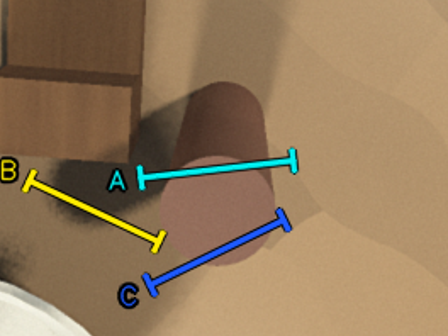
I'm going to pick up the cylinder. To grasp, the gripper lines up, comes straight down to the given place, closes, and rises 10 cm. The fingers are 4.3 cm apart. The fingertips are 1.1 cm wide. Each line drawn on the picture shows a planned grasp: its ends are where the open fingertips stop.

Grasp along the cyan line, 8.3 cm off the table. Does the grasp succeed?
Yes
